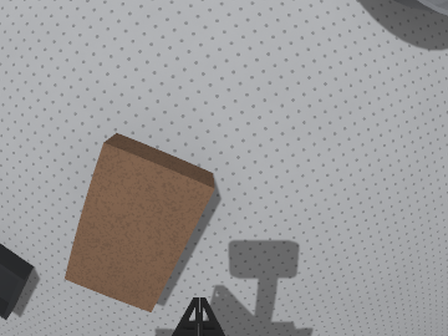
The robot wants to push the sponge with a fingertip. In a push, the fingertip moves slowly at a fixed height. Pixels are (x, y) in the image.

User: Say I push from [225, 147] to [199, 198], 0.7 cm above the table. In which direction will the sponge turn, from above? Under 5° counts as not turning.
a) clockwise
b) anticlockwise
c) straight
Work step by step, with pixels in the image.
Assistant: In the image, it goes mostly down.
The center of mass is at [133, 228]. Projected to the push's height, it's at [135, 223].
The push's line passes right of the center of mass.
Pushing down, right of the center of mass, turns it clockwise.
Answer: a
